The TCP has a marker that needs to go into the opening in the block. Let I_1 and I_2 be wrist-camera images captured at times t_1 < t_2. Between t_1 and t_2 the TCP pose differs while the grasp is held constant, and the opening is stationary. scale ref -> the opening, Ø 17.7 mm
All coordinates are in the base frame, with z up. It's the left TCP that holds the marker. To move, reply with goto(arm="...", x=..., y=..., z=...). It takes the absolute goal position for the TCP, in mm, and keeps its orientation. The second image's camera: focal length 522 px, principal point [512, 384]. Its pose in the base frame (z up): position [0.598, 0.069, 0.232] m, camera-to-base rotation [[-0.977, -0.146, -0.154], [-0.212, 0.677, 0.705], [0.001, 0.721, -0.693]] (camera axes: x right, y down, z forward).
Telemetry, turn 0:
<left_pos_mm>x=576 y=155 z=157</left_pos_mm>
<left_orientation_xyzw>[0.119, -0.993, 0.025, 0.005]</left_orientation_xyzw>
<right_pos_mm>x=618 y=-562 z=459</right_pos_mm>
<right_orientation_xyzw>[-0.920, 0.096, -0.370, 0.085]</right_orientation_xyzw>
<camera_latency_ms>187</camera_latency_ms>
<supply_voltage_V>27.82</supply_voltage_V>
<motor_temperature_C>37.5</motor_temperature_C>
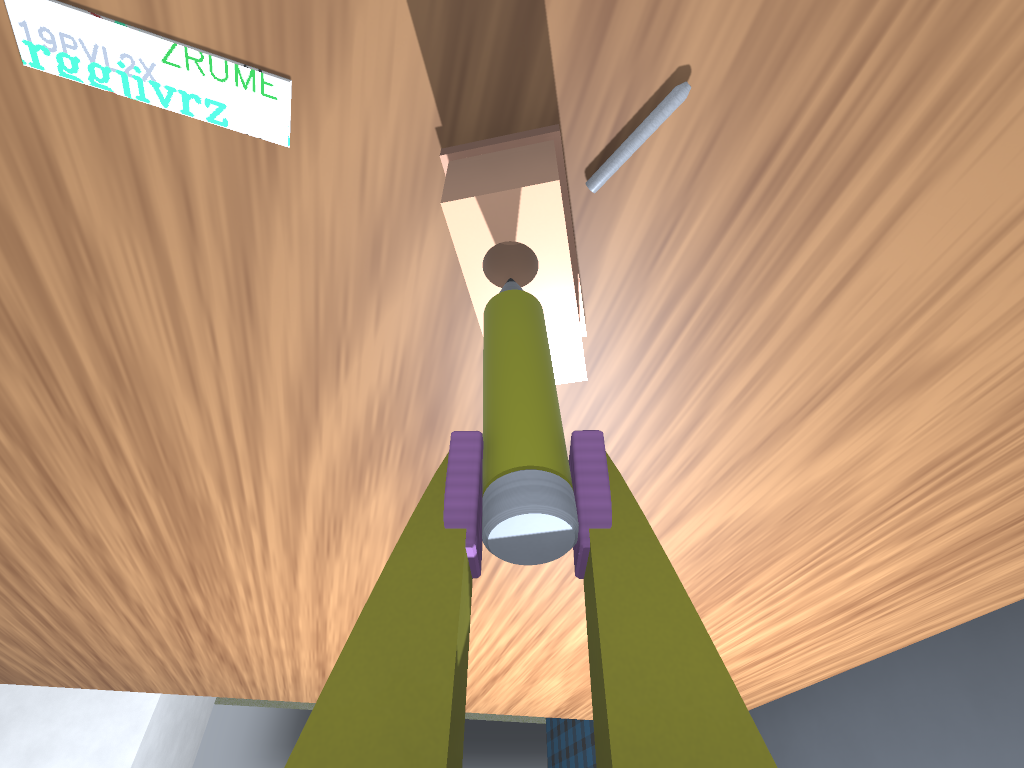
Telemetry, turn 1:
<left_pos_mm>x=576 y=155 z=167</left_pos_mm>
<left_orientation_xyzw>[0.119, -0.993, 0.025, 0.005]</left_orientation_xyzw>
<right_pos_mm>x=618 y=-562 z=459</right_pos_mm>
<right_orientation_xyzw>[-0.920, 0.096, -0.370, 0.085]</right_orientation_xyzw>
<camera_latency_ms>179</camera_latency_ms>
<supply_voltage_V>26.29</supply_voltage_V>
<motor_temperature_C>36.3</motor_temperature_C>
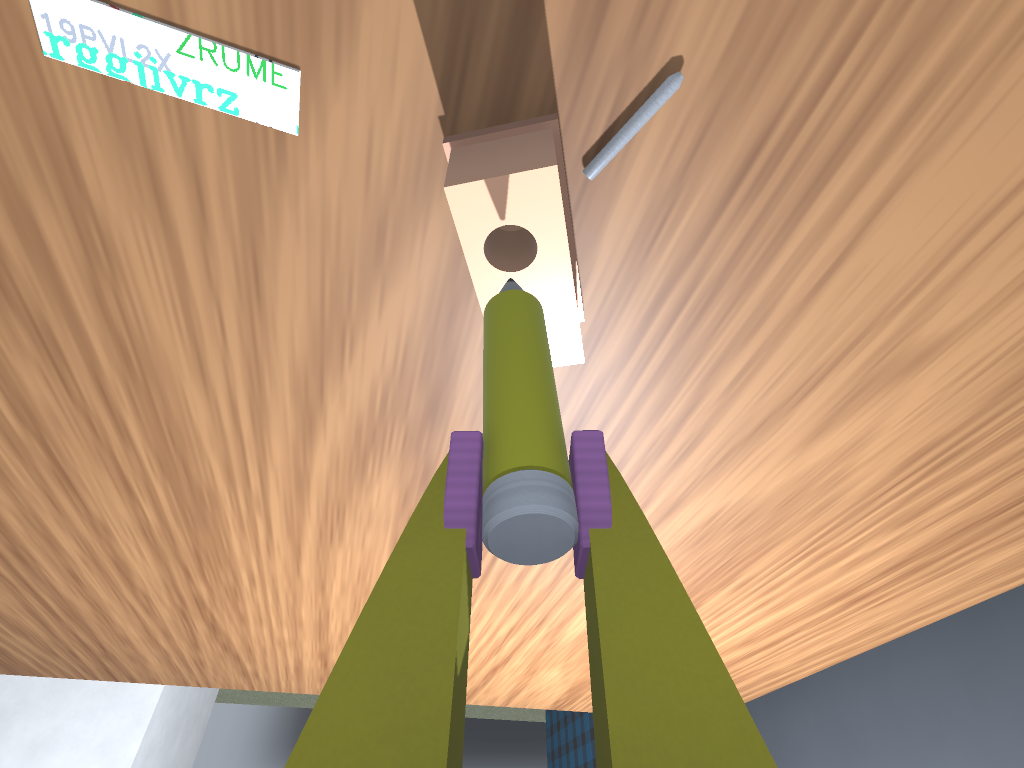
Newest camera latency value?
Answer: 179 ms
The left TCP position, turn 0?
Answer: x=576 y=155 z=157
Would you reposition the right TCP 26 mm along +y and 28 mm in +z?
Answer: goto(arm="right", x=618, y=-536, z=487)
